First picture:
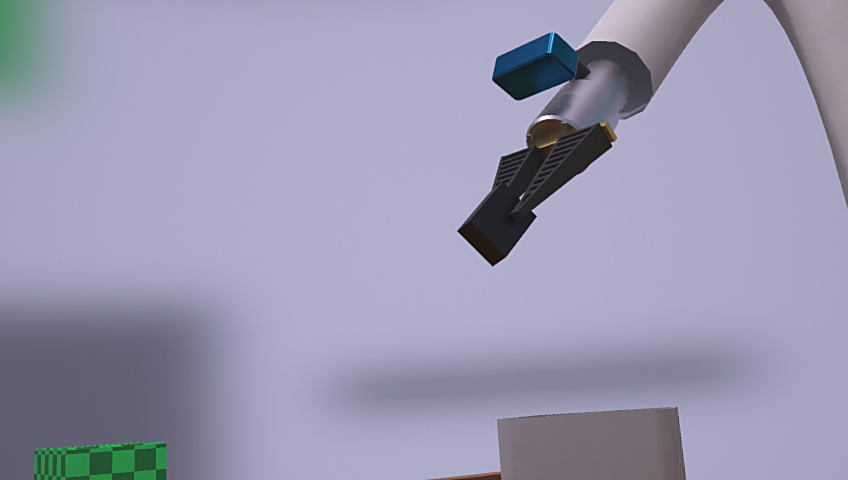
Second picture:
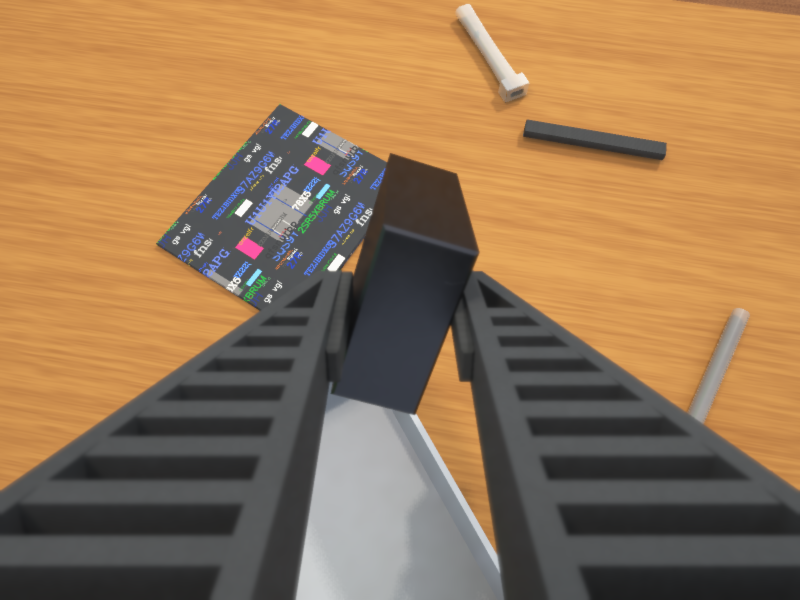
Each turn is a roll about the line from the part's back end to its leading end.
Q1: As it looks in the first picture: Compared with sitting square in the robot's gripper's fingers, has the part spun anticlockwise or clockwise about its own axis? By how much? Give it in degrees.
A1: anticlockwise, 17.1°
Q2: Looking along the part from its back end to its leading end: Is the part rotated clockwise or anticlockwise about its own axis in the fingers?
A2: clockwise
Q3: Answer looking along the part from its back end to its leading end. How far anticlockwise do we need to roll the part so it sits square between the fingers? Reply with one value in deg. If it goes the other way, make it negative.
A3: 17.1
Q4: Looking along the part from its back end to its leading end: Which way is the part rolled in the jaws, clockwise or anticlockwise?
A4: clockwise
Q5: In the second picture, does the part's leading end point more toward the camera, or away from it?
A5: away
